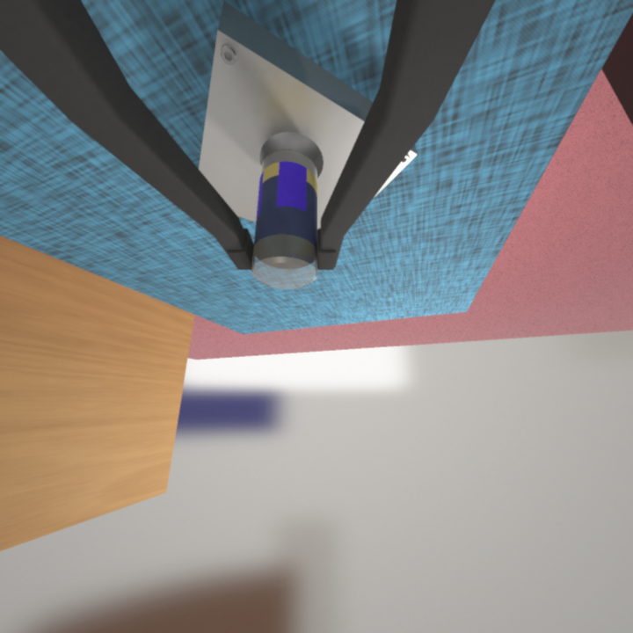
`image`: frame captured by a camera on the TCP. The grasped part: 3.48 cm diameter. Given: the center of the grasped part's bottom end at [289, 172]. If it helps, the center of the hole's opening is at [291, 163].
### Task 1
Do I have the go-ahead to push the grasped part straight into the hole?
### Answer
Yes. It's lined up and straight, so push it straight in.
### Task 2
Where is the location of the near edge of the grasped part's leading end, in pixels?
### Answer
[290, 150]
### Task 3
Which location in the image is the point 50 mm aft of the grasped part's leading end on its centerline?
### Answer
[286, 241]
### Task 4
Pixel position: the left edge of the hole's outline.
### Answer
[259, 159]
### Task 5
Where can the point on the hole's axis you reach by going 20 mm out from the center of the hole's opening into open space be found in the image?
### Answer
[290, 188]
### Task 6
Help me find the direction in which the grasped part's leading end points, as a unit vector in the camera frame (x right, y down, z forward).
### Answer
[0.00, -0.95, 0.32]
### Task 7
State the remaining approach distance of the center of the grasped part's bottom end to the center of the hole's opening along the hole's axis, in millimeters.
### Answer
7.8 mm
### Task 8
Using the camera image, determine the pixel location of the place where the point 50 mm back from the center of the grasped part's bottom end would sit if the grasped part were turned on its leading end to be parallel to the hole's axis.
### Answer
[286, 241]
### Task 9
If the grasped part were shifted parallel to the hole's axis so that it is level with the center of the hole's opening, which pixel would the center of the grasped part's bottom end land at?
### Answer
[289, 163]
